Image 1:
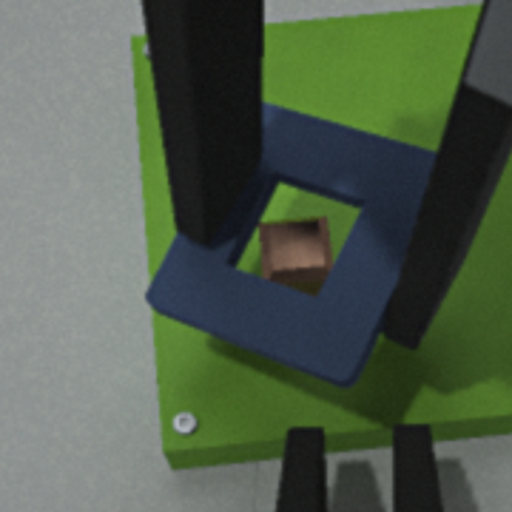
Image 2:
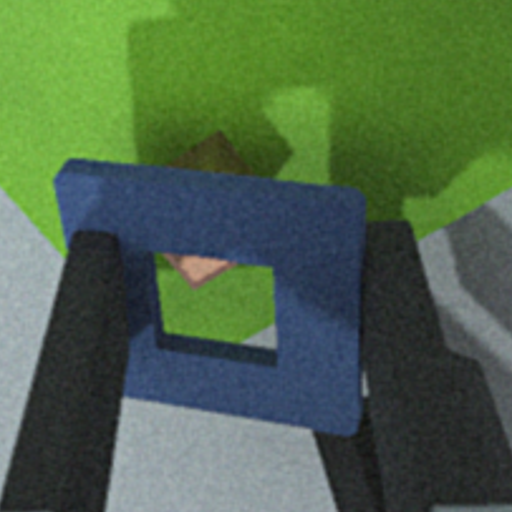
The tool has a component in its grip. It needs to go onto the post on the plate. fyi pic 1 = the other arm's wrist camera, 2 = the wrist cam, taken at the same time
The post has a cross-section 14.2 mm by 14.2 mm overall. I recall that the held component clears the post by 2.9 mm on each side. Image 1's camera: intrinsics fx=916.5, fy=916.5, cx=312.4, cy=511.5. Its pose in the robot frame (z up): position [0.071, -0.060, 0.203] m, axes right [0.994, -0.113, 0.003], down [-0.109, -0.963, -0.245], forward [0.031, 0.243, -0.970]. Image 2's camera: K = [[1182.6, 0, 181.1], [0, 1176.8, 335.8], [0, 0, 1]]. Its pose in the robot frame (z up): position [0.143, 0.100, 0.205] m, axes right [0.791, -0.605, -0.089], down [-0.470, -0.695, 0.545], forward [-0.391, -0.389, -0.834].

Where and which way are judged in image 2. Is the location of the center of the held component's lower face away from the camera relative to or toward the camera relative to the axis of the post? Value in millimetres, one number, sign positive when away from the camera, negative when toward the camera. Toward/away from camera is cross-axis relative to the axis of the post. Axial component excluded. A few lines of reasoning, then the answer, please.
Image 2: leading end at [219, 292], post at [201, 244]
Image 1: leading end at [300, 243], post at [296, 244]
Let g be the gap along the axis, d the offset away from image 2's camera, and s the offset to the right in image 2
s ≈ 3.8 mm
In image 2 it looks 7.0 mm out along the axis: 0.48 g + 0.88 d - 0.02 s = 7.0
In image 1 it looks 0.1 mm out along the axis: 0.51 g - 0.67 d - 0.54 s = 0.1
Solving: g = 8.6 mm, d = 3.3 mm
So: 3.3
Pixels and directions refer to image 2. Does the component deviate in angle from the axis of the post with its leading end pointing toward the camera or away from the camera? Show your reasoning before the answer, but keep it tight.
Leading end at [219, 292]
10 mm back along its center line: [199, 334]
If it were straight, that would be at [215, 327]
The difference has a component of 10.8 px away from the camera
At about 5.63 px/mm, that's 10.8 / 5.63 = 1.9 mm
Its rear end leans asin(1.9 / 10) = 11° that way, so its leading end points toward the camera
So: toward
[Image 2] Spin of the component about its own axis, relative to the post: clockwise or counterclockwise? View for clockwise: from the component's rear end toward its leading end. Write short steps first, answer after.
Across its leading end, its midline runs from [84, 273] to [364, 313]
Matched to the post, that would run from [116, 336] to [338, 242]
So it's rolled about 34° clockwise
So: clockwise
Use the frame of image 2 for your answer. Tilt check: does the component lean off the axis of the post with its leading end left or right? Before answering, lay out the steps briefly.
Leading end at [219, 292]
10 mm back along its center line: [199, 334]
If it were straight, that would be at [215, 327]
The difference has a component of 14.1 px left
At about 6.76 px/mm, that's 14.1 / 6.76 = 2.1 mm
Its rear end leans asin(2.1 / 10) = 12° that way, so its leading end points right
So: right
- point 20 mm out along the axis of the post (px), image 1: [294, 185]
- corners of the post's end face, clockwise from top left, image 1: [267, 224], [318, 219], [324, 265], [273, 270]
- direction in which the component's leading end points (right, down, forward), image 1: [0.28, 0.21, 0.94]
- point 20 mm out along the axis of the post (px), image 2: [191, 309]
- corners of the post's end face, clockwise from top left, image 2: [156, 236], [208, 204], [246, 251], [195, 282]
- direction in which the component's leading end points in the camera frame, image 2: [0.31, -0.65, 0.69]
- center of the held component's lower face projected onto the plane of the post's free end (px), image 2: [222, 265]
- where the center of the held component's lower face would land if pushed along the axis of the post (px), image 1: [301, 267]
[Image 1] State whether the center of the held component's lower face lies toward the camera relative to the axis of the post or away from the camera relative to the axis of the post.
toward
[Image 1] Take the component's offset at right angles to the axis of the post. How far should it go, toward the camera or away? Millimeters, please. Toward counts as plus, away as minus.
-5.0 mm
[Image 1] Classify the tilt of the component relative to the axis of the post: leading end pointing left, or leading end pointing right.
right
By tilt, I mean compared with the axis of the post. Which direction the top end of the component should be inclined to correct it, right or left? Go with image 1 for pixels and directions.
It should be inclined to the right.
